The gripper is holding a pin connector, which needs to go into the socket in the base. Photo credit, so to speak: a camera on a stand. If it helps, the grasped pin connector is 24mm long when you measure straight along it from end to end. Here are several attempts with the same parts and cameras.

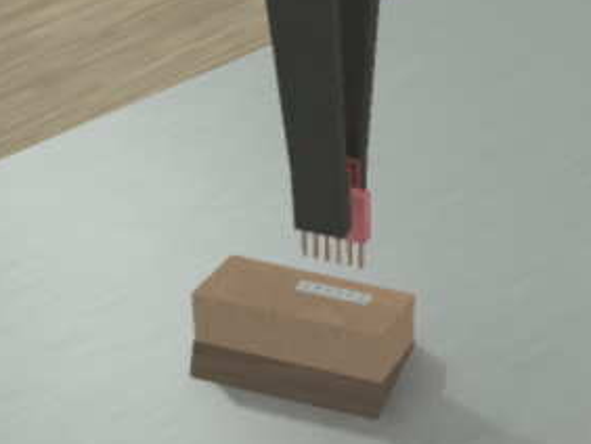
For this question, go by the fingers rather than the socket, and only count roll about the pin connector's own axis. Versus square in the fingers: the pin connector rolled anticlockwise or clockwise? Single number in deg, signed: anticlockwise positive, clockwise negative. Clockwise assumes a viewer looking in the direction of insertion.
0
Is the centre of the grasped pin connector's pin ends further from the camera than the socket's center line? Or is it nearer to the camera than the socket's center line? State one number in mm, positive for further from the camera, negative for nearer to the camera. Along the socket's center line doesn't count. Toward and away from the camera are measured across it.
0
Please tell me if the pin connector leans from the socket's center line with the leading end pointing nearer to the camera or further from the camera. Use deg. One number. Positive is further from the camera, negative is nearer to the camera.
0
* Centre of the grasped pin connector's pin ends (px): (333, 261)
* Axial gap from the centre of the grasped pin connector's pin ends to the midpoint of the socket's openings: 10 mm

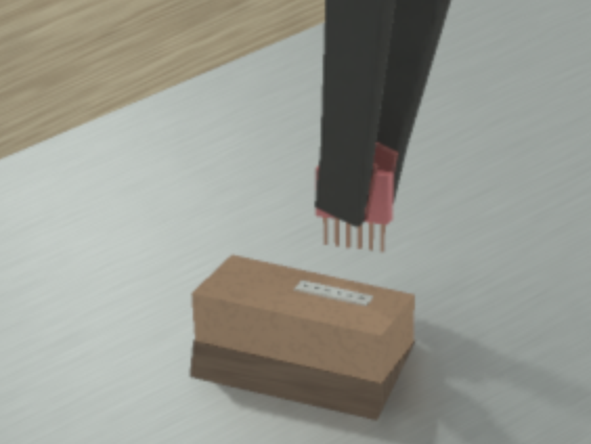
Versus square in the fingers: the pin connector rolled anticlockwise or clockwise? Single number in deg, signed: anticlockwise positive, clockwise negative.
16
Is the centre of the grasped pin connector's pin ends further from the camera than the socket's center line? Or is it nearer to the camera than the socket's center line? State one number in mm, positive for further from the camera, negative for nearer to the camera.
13
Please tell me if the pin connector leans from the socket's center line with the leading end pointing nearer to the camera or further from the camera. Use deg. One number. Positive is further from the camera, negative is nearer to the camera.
-11
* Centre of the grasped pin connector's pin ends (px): (354, 248)
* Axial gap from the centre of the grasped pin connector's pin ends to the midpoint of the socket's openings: 7 mm

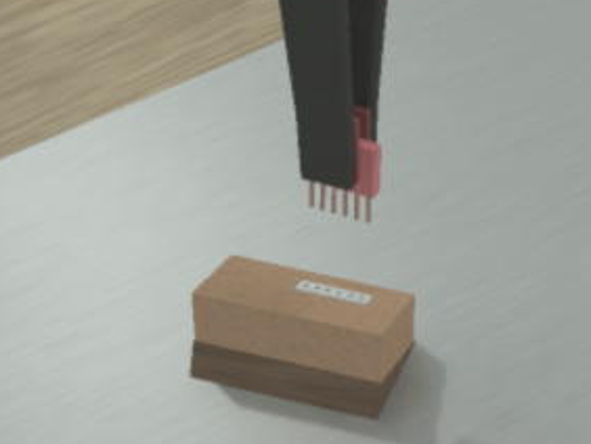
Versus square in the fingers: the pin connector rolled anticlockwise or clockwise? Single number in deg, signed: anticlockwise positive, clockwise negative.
0
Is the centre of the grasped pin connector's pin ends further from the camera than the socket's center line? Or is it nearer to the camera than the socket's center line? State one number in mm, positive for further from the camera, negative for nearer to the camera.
-6
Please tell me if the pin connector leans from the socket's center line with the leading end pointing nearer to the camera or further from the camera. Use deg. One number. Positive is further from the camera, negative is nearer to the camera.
1
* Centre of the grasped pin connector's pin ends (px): (339, 214)
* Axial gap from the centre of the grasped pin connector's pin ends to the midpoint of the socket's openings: 28 mm

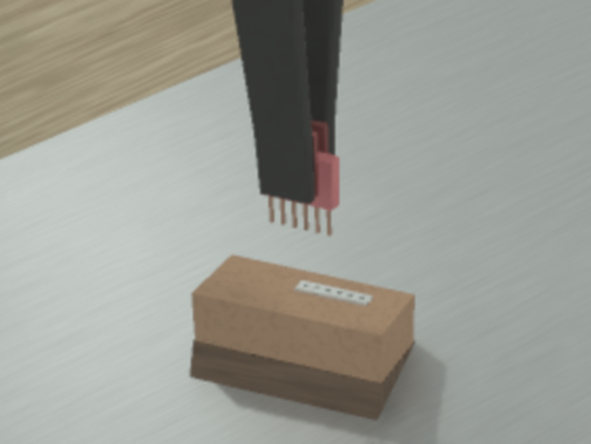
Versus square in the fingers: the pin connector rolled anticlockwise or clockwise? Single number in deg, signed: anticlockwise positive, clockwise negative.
0
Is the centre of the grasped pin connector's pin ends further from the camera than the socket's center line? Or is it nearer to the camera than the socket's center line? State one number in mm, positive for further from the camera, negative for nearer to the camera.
-5
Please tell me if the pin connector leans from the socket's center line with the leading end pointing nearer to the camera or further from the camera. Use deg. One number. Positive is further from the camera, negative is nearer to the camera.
0
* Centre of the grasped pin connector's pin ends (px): (300, 228)
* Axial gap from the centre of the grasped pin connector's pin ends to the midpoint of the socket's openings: 23 mm
